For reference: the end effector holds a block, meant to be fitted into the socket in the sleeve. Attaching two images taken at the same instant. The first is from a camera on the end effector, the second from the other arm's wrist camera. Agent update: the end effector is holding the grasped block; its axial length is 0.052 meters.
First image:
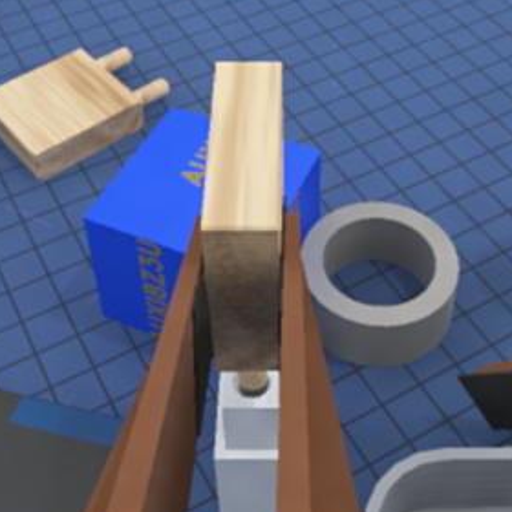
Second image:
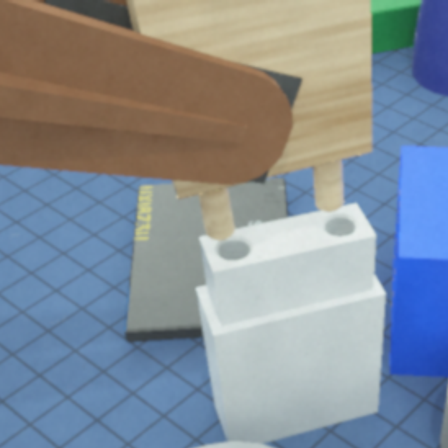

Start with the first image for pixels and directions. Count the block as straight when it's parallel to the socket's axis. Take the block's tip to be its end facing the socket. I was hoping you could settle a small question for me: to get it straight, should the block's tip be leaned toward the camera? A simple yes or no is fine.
Yes
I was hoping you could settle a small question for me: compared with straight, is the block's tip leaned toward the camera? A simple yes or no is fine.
No
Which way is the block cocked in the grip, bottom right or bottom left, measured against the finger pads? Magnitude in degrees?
0°
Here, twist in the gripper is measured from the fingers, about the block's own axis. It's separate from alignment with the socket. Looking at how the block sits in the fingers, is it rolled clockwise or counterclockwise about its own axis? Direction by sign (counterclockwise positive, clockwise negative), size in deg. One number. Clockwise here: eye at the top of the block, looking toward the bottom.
0
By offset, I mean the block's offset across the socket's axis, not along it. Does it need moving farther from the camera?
Yes.
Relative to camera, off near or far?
Near
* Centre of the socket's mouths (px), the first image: [255, 331]
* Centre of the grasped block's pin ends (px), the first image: [254, 326]
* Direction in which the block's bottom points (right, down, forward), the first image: [0.00, 0.74, 0.67]
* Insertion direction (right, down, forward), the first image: [0.00, 0.77, 0.64]
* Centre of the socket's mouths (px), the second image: [287, 236]
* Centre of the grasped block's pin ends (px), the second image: [276, 219]
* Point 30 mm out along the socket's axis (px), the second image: [280, 97]
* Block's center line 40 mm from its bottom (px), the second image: [251, 16]
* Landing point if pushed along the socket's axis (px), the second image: [277, 239]
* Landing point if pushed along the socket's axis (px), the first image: [255, 341]
